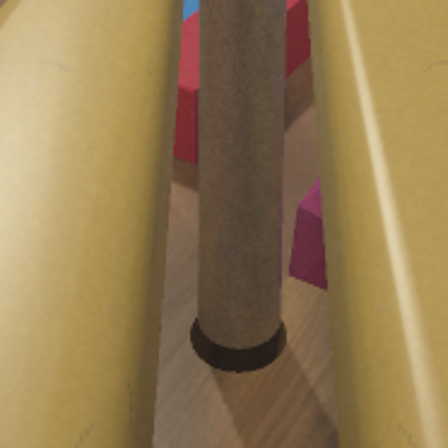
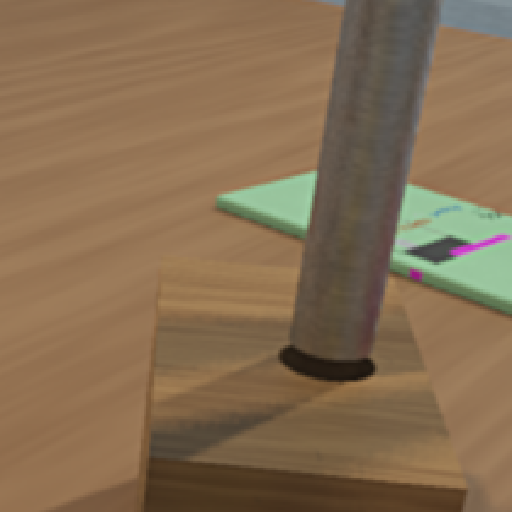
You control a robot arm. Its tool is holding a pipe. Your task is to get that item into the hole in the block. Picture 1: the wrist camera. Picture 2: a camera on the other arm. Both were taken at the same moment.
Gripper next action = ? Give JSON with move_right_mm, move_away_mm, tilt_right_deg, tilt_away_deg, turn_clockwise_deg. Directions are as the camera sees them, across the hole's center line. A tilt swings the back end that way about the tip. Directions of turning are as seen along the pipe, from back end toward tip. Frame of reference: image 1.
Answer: {"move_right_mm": -0.1, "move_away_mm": 0.0, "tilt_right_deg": 0, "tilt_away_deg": 0, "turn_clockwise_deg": 0}
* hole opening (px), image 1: (238, 334)
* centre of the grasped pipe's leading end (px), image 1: (239, 317)
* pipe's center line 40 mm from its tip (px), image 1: (242, 55)
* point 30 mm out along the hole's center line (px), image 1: (240, 142)
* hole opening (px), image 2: (327, 361)
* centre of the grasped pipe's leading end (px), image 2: (331, 342)
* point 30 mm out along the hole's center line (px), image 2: (366, 141)
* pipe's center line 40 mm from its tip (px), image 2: (387, 34)
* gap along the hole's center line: 3 mm
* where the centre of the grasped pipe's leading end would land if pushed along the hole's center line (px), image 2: (327, 361)
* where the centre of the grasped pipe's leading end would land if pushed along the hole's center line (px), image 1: (239, 334)
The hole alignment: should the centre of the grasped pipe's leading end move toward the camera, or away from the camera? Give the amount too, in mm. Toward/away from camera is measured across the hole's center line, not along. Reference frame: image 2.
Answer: 0 mm
